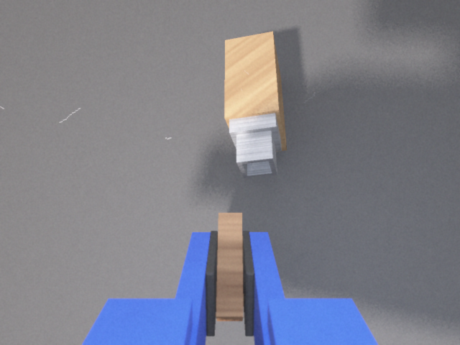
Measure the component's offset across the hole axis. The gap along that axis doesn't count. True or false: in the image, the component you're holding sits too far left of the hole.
True
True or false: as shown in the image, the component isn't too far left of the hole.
False
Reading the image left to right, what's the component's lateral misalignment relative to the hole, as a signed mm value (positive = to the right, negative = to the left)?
-9.5 mm
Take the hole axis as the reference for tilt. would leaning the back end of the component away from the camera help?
yes
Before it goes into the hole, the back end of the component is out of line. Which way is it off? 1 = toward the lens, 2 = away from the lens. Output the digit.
1
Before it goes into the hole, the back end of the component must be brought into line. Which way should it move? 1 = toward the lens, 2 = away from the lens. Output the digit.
2
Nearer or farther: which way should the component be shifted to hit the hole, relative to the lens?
Nearer
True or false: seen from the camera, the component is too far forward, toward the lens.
False
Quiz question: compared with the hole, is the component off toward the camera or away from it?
Away from it
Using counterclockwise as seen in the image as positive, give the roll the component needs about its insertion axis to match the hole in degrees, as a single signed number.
13
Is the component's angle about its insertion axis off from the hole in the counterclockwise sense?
No.
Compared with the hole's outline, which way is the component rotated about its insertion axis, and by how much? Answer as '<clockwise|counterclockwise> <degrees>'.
clockwise 13
